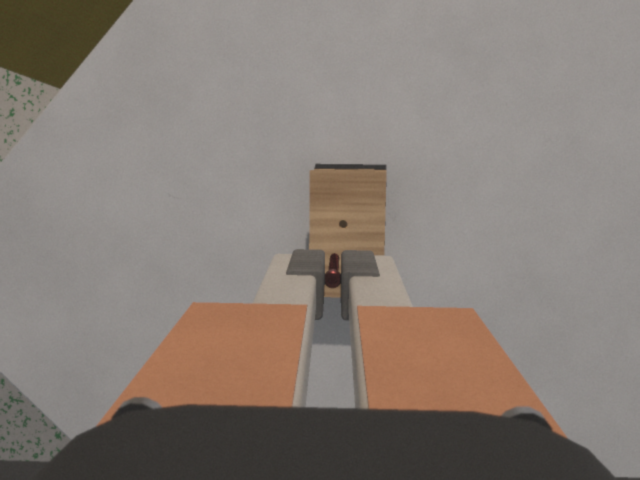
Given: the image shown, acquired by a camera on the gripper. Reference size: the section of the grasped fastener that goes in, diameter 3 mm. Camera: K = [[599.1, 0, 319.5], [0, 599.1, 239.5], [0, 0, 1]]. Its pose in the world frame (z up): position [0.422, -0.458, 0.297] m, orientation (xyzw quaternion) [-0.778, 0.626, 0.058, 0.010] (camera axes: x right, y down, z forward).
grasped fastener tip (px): (334, 257)
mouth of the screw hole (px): (343, 224)
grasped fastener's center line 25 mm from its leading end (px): (332, 278)
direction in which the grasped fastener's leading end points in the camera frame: [0.04, -0.20, 0.98]
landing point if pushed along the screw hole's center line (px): (350, 222)
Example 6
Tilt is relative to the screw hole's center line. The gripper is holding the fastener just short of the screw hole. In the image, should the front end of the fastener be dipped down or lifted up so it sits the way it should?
down
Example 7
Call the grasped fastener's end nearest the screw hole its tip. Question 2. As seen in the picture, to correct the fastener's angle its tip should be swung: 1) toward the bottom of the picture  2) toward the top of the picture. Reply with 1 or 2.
1
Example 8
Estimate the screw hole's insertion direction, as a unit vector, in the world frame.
[0.09, 0.02, -1.00]
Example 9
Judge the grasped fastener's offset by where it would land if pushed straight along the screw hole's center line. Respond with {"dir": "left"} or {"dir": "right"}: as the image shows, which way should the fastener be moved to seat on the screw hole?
{"dir": "left"}
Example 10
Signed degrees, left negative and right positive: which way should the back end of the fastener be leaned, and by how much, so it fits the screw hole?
-3.4°
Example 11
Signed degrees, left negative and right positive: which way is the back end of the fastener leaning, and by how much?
+3.4°
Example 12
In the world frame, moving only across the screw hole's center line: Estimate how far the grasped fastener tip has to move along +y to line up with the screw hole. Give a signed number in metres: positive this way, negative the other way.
0.0030
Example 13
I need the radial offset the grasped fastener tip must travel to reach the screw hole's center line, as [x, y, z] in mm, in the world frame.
[-1.6, 3.0, -0.1]
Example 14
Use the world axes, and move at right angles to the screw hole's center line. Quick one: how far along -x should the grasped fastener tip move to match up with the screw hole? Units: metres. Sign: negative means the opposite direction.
0.0016
